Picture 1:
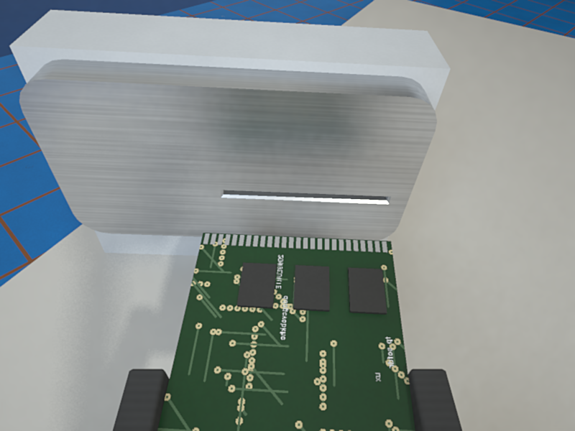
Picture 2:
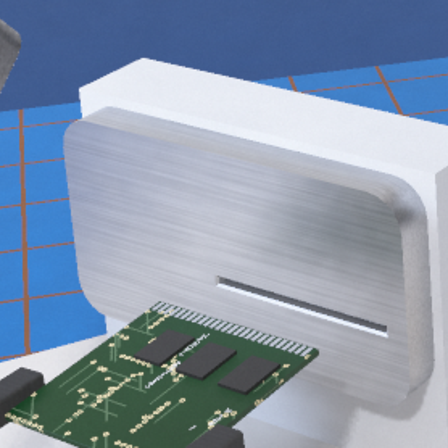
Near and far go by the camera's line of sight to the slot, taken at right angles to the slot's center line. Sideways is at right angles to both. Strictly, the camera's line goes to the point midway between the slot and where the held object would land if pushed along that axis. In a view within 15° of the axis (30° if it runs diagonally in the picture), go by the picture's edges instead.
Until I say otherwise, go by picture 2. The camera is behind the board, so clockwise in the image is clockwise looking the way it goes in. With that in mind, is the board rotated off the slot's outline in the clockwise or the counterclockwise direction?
It's rotated off in the counterclockwise direction.
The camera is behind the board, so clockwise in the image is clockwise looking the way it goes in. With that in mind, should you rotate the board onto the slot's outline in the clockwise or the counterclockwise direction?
Rotate it in the clockwise direction.
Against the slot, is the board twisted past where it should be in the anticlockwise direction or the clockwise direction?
anticlockwise
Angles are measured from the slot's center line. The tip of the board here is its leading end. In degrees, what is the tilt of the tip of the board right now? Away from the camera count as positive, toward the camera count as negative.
-6.1°
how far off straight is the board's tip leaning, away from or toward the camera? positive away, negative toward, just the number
-6.1°
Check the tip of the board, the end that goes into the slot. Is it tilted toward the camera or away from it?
Toward the camera
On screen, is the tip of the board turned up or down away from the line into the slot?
up
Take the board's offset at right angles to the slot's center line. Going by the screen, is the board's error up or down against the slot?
The error is up on the screen.
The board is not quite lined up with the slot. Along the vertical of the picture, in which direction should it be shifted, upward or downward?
Downward
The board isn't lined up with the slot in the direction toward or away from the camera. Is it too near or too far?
Too far
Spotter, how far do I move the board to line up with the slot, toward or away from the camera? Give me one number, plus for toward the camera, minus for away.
+1.2 mm
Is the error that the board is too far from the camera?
Yes
